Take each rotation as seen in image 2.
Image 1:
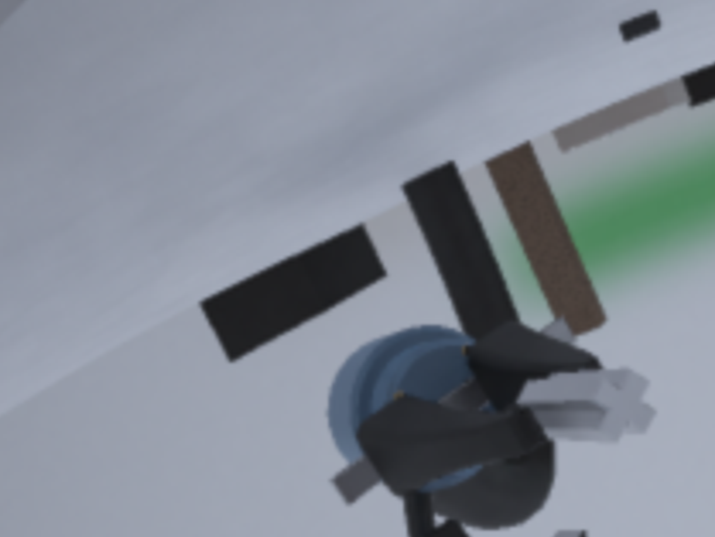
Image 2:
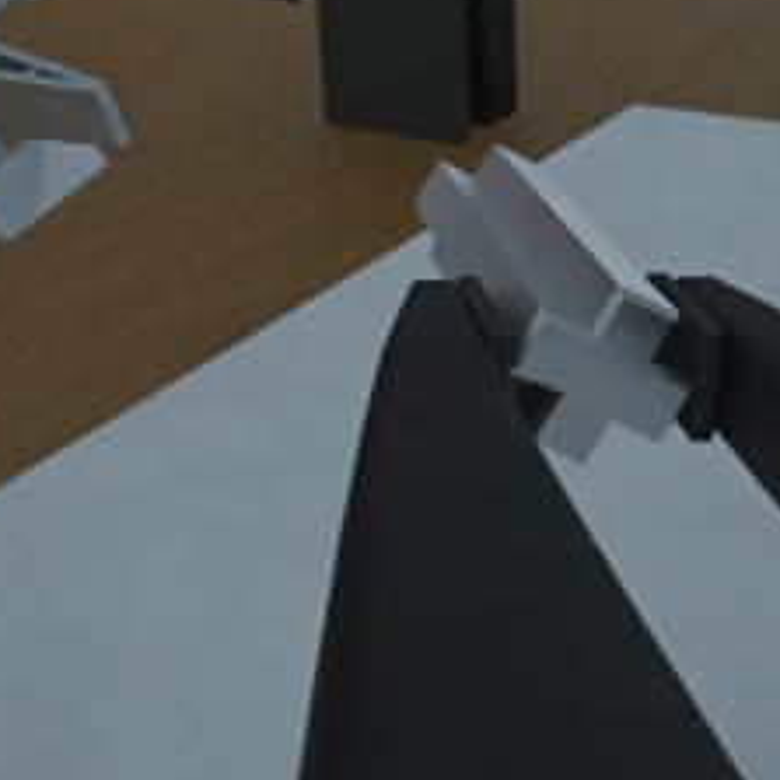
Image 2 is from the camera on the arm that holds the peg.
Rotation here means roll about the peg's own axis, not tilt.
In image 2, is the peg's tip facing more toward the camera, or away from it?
Away
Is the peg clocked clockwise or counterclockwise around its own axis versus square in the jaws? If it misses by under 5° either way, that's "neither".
Clockwise
